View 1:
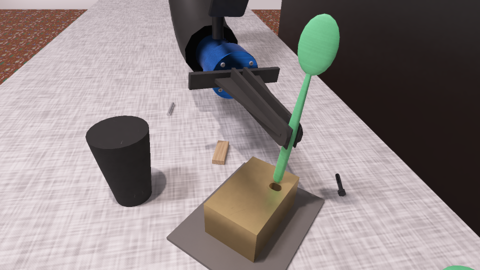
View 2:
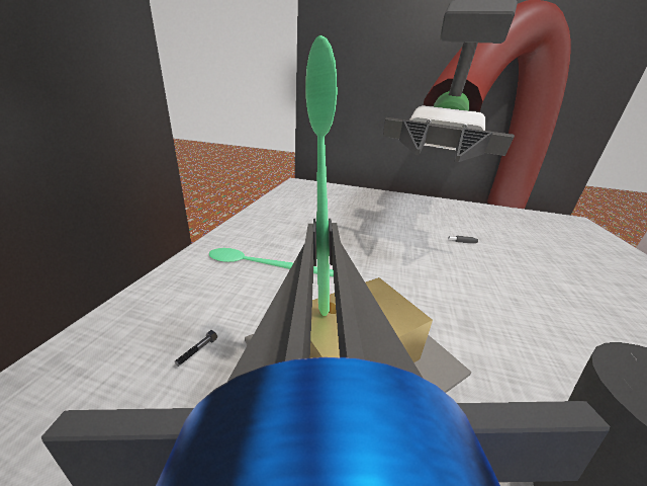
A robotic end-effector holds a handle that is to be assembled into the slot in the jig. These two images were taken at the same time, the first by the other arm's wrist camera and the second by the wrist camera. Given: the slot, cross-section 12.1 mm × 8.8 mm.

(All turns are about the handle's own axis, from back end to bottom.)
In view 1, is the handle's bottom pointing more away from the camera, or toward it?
Away

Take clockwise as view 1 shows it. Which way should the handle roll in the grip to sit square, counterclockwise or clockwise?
Clockwise

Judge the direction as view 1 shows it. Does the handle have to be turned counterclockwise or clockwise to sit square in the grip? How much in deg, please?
Clockwise, 29.6°
